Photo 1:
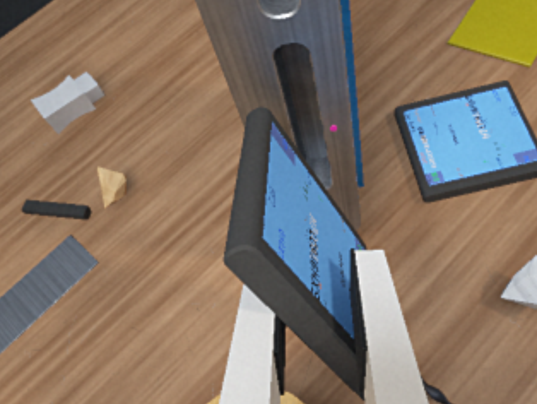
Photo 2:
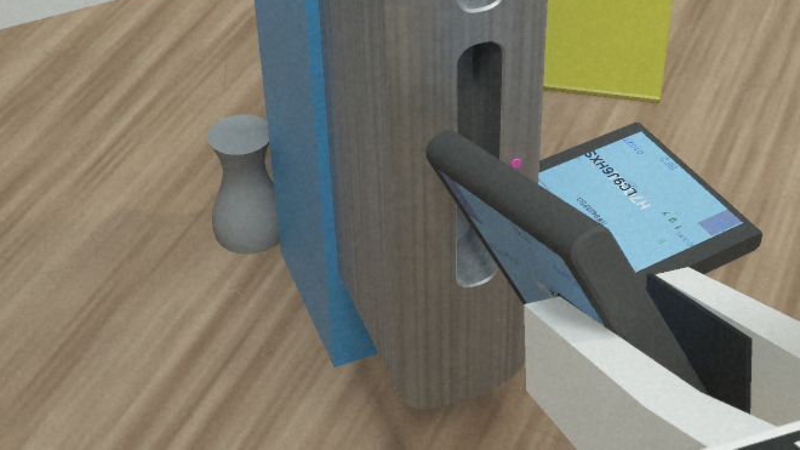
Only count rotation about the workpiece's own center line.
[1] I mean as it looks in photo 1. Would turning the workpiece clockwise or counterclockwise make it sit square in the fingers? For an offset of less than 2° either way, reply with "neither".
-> Clockwise
